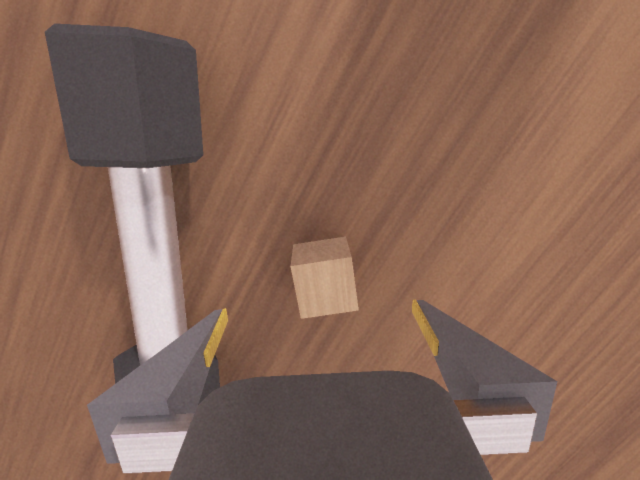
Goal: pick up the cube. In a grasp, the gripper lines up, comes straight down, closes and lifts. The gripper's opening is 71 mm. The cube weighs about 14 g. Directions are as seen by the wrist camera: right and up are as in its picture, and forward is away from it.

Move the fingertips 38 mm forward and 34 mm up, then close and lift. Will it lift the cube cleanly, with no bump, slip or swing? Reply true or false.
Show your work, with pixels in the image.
Open fingertips: (248, 228) and (392, 222)
Their height above the table: 12 mm
Way in: clear.
Between the pads: nothing. They close 8 mm to the side of it.
Answer: false

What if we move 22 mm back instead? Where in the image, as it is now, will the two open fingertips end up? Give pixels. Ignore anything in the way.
(209, 328) and (429, 318)

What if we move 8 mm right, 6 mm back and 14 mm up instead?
(243, 280) and (437, 271)

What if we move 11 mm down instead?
(227, 344) and (411, 335)

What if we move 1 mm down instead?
(227, 317) and (411, 308)
